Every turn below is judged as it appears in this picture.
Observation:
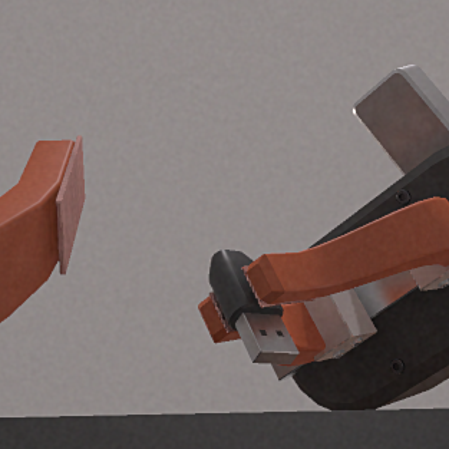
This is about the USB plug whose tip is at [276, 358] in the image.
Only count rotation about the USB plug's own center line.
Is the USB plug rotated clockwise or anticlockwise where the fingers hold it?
Anticlockwise
